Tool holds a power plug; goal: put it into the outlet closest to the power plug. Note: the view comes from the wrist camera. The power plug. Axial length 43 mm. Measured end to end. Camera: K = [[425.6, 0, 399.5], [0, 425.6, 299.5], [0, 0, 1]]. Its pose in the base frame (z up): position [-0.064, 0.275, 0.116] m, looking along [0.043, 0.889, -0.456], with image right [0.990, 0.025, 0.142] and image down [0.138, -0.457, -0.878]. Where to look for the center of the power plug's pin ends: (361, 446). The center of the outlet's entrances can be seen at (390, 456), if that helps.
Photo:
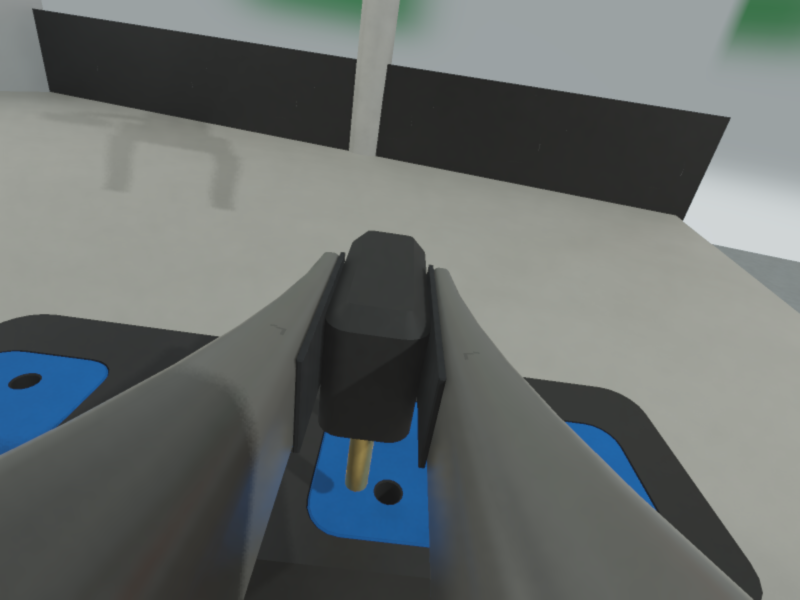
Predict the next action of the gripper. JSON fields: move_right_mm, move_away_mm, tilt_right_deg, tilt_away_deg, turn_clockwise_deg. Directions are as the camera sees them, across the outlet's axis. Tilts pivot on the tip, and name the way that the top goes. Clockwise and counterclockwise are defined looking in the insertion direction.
{"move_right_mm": 6.8, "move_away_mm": 4.9, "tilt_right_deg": 0, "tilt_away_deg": 0, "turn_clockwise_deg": 0}
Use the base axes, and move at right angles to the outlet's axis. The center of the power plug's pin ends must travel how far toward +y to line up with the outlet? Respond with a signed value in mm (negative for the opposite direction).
4.5
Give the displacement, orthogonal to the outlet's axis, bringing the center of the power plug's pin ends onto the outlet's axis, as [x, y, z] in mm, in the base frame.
[7.1, 4.5, 0.0]
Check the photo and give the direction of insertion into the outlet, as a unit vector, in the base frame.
[0.00, 0.00, -1.00]
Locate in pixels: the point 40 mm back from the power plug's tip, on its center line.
(384, 279)
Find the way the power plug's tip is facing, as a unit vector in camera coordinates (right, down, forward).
[-0.14, 0.88, 0.45]
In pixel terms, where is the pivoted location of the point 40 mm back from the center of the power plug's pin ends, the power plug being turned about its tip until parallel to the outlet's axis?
(384, 279)
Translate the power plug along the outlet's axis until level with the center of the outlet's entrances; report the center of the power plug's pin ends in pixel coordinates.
(357, 469)
